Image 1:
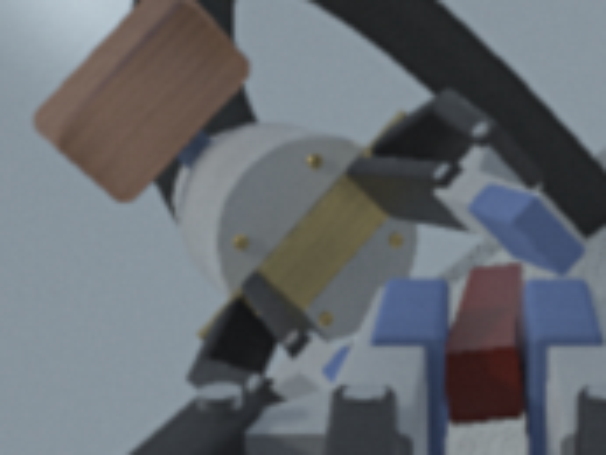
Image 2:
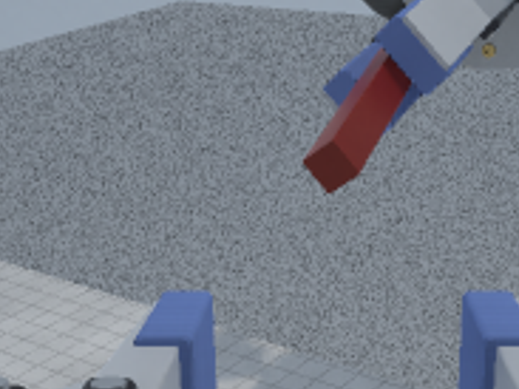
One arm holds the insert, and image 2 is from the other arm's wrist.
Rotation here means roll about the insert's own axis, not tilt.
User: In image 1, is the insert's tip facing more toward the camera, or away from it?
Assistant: Away
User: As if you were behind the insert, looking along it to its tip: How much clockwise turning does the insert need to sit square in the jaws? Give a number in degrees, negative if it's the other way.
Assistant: 7
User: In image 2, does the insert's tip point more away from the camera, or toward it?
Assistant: Toward
